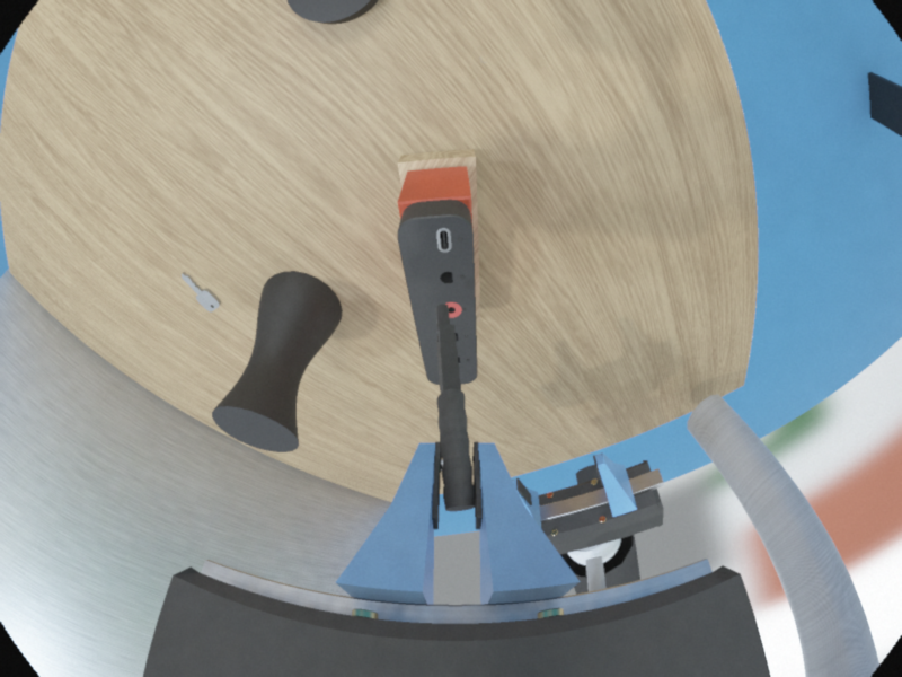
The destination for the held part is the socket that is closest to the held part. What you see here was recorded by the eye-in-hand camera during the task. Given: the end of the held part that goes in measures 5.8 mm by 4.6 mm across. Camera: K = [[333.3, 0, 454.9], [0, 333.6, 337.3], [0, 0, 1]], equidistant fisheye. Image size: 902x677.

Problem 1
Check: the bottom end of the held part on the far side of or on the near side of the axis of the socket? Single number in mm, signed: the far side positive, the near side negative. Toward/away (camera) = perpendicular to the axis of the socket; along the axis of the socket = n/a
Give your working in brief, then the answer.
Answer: Tip at (443, 308), socket at (447, 278)
Gap along the axis ≈ 17.8 mm
Pushed straight in, it lands at (443, 280)
Its miss has a component of 2.3 px to the far side
Scale that way ≈ 1.87 px/mm
Offset = 2.3 / 1.87 = 1.2 mm
So: +1.2

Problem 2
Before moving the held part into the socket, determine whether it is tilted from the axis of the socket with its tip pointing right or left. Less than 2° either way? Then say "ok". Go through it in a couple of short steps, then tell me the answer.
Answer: Tip at (443, 308)
50 mm back along its center line: (453, 433)
If it were straight, that would be at (442, 426)
The difference has a component of 11.5 px right
At about 3.36 px/mm, that's 11.5 / 3.36 = 3.4 mm
Its tail end leans asin(3.4 / 50) = 4° that way, so its tip points left
So: Left

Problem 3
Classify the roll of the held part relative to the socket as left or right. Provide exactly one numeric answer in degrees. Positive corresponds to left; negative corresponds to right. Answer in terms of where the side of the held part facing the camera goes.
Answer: -10

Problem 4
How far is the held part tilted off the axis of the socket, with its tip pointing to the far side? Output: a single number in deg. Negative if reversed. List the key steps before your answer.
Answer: Tip at (443, 308)
50 mm back along its center line: (453, 433)
If it were straight, that would be at (442, 426)
The difference has a component of 8.9 px to the far side
At about 1.49 px/mm, that's 8.9 / 1.49 = 6.0 mm
Its tail end leans asin(6.0 / 50) = 7° that way, so its tip points to the near side
So: -7

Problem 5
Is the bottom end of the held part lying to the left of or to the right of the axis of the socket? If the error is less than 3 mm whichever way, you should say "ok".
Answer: ok

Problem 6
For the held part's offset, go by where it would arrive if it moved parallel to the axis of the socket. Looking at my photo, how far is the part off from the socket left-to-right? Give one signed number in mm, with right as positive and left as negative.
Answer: -1.8 mm
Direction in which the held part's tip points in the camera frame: [-0.08, -0.81, 0.58]
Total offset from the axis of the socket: 2.2 mm
